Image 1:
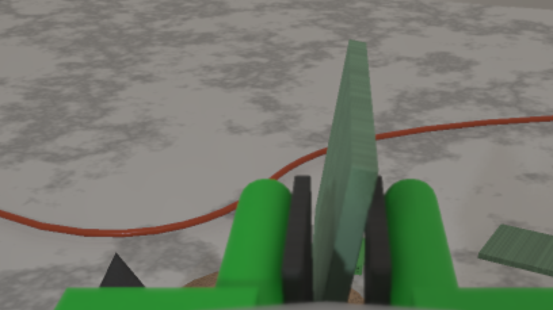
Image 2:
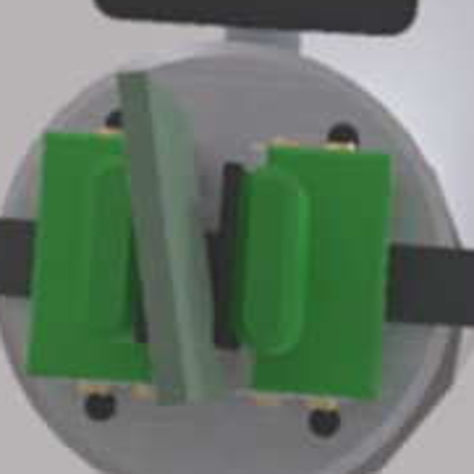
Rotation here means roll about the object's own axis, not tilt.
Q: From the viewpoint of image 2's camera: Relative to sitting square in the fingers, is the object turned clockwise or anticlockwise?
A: Anticlockwise
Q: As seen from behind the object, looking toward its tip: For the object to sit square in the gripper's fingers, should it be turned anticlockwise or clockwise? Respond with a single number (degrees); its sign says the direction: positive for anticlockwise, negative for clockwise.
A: 11
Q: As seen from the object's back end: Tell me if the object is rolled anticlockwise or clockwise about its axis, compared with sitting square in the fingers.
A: Clockwise
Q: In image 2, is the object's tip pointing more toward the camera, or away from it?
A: Toward
